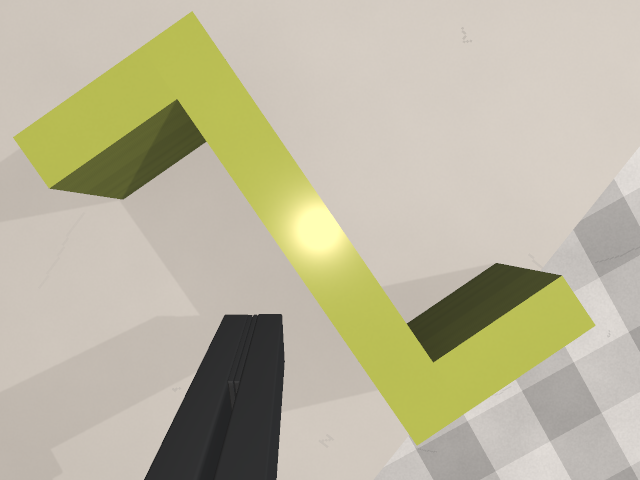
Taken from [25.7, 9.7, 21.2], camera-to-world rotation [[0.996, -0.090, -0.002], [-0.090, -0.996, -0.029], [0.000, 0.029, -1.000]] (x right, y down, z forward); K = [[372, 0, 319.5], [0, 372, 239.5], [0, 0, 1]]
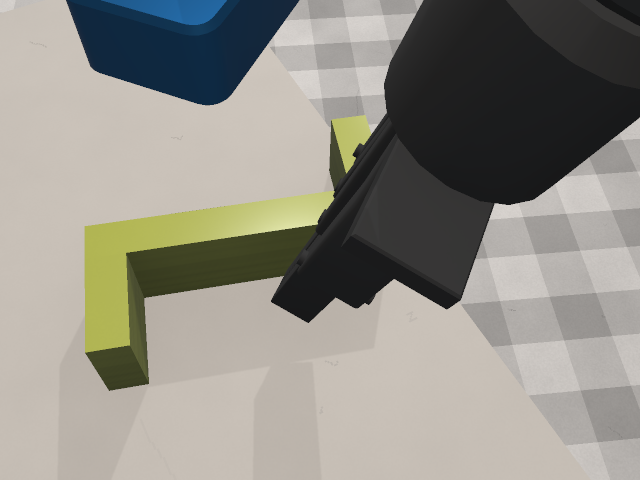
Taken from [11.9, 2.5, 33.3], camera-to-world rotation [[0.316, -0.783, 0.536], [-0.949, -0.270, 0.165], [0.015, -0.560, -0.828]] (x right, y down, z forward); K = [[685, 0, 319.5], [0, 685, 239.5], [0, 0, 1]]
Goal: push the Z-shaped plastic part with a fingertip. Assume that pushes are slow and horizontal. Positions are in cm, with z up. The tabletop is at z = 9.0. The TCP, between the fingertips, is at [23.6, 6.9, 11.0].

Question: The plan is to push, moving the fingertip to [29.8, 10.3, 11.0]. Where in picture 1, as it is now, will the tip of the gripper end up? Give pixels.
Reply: [469, 193]

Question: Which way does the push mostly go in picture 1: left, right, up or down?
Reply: right

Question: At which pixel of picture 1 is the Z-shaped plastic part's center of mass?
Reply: [308, 231]

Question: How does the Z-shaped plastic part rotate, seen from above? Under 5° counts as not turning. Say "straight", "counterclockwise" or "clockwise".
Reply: counterclockwise
